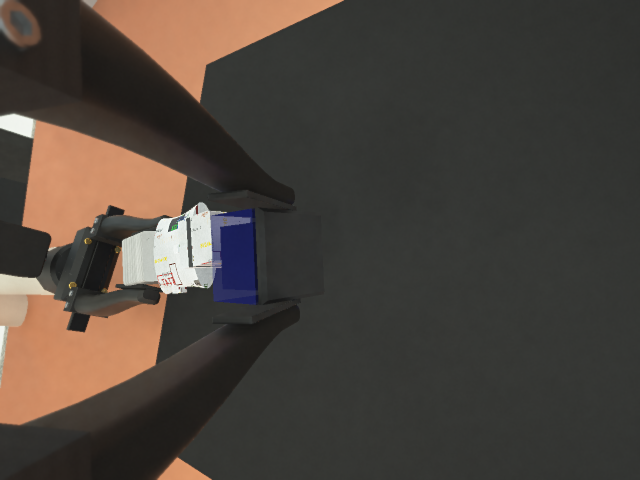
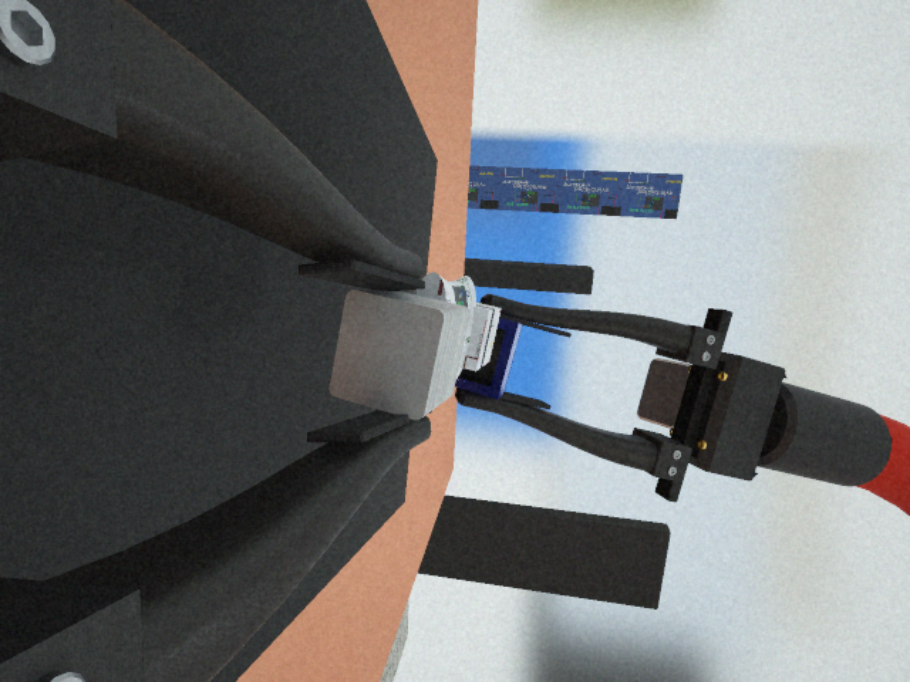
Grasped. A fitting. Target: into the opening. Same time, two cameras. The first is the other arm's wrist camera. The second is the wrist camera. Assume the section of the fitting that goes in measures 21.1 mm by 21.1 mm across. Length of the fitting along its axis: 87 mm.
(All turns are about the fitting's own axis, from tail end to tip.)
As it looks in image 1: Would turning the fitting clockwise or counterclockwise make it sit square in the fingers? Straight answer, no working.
Clockwise
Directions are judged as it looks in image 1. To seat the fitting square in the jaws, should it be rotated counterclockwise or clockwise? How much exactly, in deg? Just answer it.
17° clockwise
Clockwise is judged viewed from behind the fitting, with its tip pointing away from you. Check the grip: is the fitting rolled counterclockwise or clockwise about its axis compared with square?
Clockwise
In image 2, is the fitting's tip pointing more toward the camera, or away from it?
Away
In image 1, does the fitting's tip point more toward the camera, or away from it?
Toward
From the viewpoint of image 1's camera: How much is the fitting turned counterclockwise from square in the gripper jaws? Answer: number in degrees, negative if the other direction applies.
17
